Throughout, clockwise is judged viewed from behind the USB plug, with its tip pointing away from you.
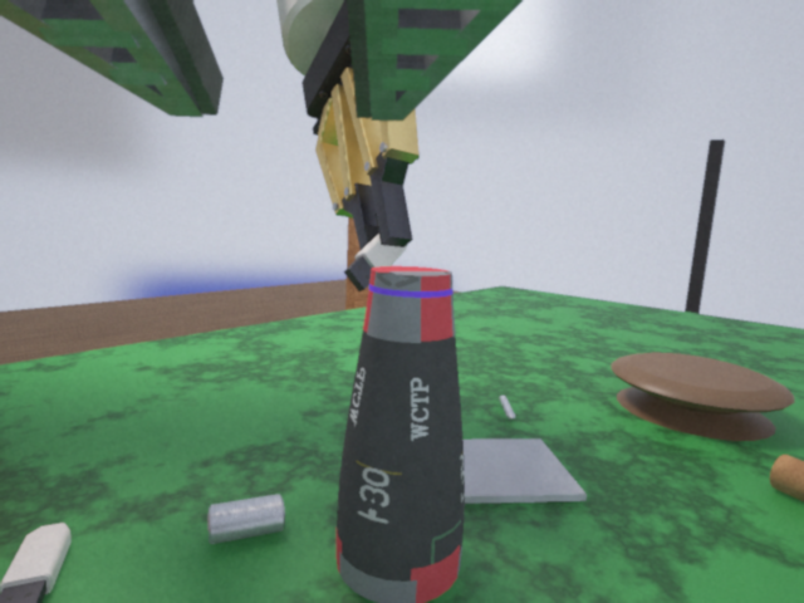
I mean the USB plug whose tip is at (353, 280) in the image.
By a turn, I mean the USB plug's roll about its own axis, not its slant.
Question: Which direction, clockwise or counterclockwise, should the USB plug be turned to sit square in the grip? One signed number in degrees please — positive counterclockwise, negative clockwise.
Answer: -9.8
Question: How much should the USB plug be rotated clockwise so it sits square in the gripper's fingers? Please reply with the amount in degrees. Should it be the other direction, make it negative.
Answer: 9.8
